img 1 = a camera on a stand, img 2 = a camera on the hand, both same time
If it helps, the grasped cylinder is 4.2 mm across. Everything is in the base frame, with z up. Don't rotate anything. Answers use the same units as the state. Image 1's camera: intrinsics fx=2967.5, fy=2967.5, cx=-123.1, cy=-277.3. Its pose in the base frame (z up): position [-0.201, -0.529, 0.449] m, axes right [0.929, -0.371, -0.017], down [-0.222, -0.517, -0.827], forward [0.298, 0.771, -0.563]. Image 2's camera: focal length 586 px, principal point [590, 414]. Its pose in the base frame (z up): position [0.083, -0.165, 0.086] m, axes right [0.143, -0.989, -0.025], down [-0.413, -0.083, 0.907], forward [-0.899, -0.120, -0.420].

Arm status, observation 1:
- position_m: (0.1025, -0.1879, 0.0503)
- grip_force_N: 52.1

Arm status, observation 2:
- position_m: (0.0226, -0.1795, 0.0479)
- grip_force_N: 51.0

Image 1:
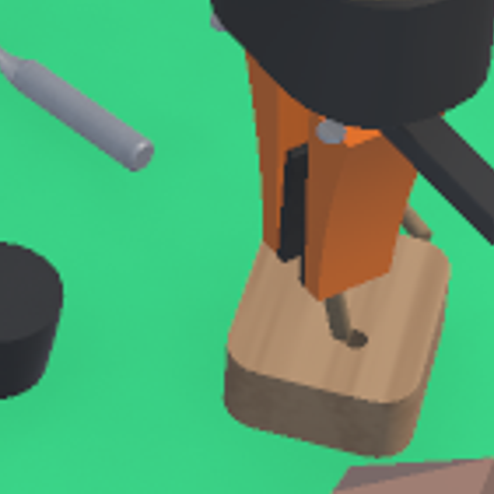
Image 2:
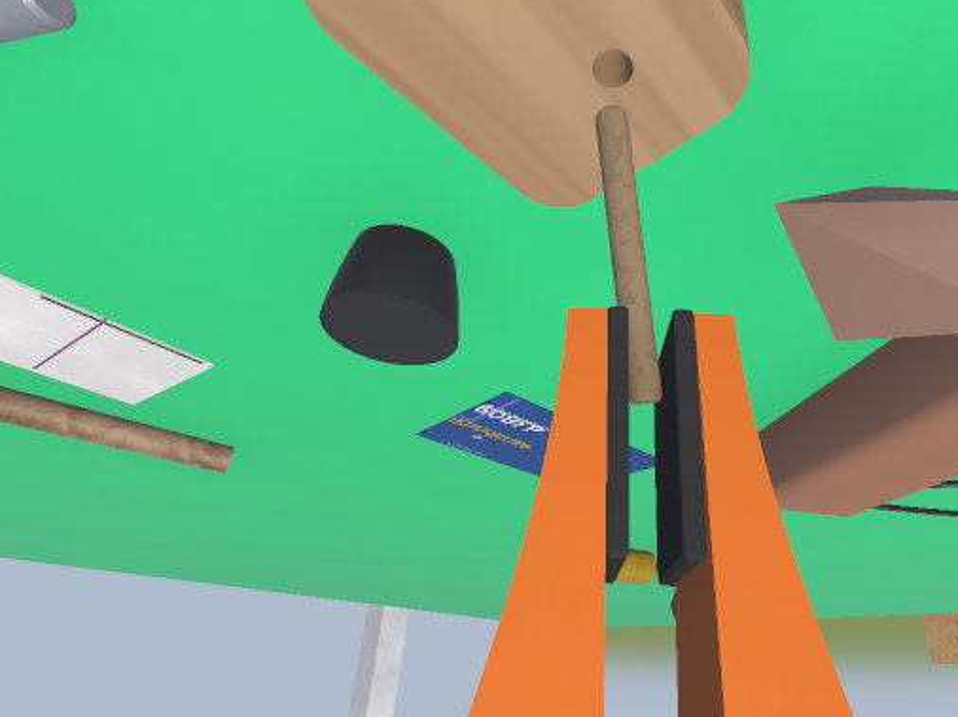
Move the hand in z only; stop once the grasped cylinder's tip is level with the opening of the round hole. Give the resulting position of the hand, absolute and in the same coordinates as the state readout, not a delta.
(0.0226, -0.1795, 0.0442)
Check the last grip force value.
51.0 N
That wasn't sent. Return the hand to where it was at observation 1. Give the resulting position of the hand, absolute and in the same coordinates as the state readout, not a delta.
(0.1025, -0.1879, 0.0503)
